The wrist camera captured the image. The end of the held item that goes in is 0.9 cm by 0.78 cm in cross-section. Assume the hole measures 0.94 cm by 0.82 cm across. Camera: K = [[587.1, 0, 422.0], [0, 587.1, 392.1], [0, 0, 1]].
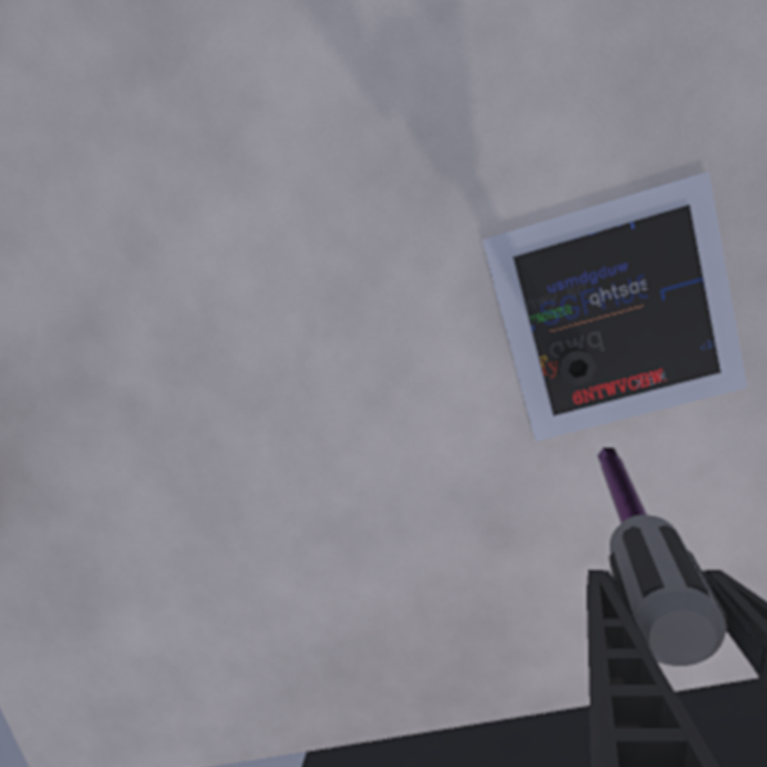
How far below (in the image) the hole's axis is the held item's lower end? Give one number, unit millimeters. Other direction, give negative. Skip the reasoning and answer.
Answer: 31.3
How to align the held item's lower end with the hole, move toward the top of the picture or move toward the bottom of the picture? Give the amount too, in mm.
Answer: up, 31.3 mm
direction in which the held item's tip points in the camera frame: [0.15, -0.26, 0.95]
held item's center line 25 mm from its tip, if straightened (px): (623, 478)
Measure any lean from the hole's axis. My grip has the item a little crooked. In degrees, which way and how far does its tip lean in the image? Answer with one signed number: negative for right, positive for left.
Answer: -5°
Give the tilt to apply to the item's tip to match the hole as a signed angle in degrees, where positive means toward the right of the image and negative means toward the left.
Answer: -5°
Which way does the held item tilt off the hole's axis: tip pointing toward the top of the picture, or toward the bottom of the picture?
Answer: up
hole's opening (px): (578, 368)
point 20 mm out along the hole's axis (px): (587, 378)
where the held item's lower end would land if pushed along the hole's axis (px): (593, 434)
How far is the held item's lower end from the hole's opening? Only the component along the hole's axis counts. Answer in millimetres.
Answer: Can't tell exactly from this far: about 23 to 52 mm. A closer look would settle it.
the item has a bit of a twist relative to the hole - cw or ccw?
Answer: cw
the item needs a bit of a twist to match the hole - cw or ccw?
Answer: ccw
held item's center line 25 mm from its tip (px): (617, 479)
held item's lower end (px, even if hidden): (608, 455)
